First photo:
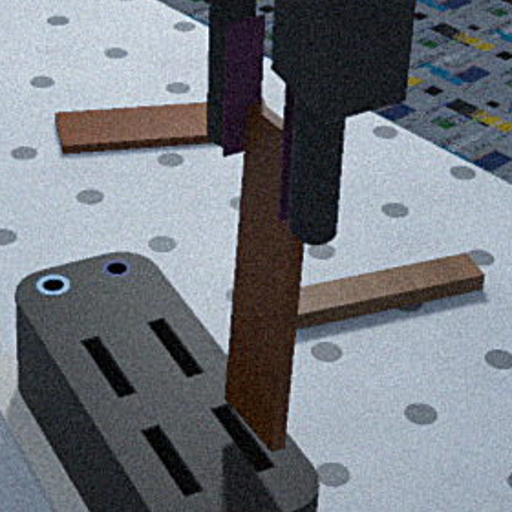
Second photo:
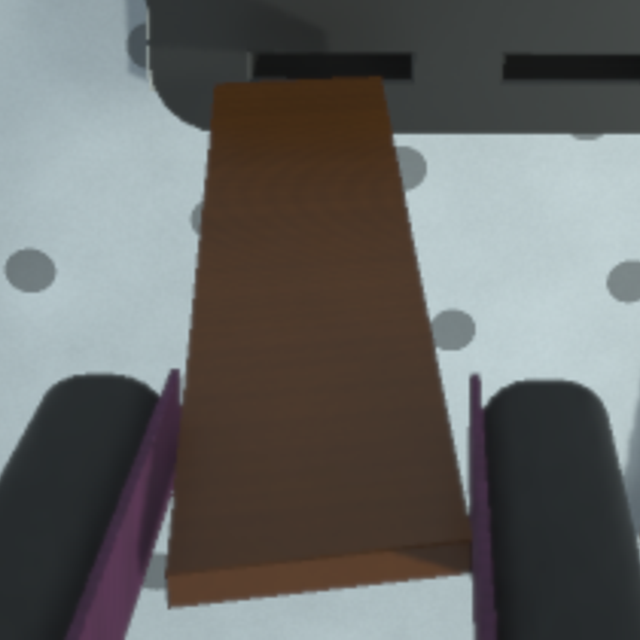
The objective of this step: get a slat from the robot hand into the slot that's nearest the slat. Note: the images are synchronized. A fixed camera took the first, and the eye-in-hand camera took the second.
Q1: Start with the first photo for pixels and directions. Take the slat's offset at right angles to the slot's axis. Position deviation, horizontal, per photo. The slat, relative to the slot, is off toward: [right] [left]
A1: Right
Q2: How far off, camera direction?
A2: 4 mm too close to the camera.
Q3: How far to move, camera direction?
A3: 4 mm away from the camera.
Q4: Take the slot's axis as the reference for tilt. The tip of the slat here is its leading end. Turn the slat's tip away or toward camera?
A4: away
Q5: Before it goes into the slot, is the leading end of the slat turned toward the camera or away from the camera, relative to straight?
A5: toward
